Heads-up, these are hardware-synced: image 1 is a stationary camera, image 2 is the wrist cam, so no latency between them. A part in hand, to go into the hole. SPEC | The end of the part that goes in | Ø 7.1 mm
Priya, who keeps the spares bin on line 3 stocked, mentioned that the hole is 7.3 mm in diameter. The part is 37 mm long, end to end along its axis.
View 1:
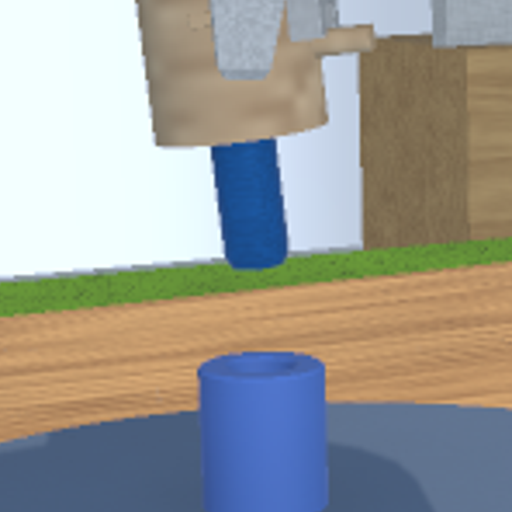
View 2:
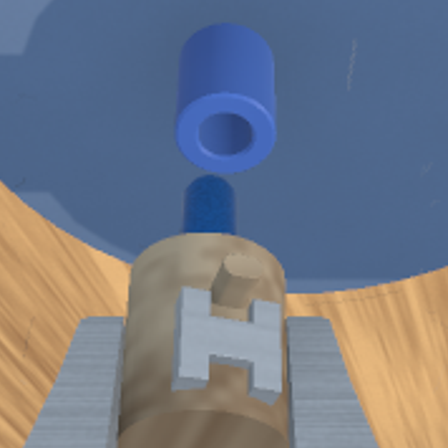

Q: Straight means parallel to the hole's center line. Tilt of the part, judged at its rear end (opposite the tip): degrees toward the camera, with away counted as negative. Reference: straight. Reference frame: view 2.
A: -6°

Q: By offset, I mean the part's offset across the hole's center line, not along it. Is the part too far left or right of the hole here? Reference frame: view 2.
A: left
